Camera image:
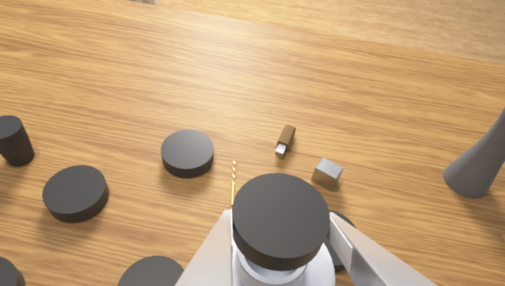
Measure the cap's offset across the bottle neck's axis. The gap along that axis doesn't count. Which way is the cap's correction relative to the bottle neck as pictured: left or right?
Right
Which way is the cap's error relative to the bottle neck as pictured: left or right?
Left
